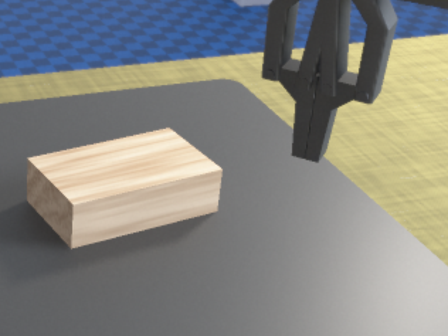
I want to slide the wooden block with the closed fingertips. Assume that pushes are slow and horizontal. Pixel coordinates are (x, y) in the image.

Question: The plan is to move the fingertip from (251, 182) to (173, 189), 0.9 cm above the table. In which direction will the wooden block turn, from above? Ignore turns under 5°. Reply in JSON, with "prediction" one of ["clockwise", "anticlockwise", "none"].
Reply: {"prediction": "none"}
